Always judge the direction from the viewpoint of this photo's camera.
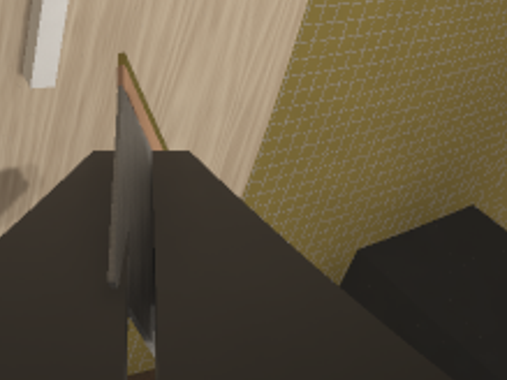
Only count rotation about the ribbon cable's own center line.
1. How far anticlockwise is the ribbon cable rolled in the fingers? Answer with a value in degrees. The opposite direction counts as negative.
20
